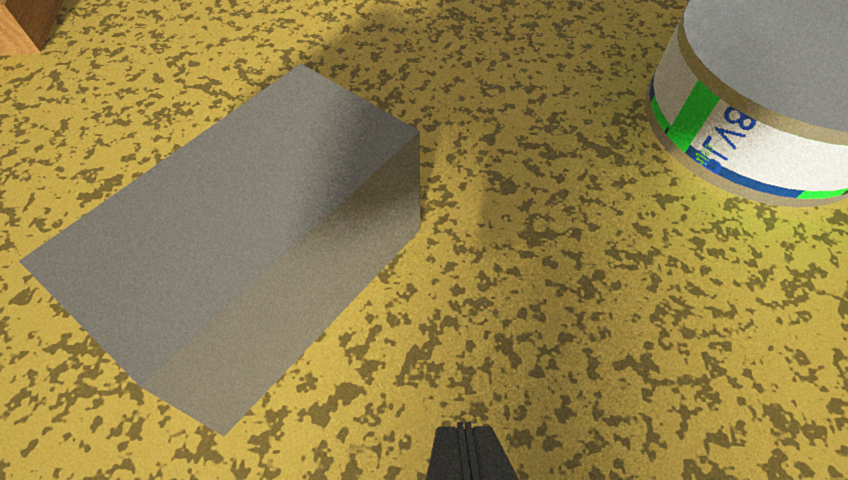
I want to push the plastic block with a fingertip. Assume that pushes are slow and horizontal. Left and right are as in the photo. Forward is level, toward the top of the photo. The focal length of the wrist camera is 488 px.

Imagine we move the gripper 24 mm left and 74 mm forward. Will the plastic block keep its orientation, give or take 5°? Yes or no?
No

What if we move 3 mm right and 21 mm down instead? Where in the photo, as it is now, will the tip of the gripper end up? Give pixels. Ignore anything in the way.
[467, 479]

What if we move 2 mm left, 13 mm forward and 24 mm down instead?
[446, 418]
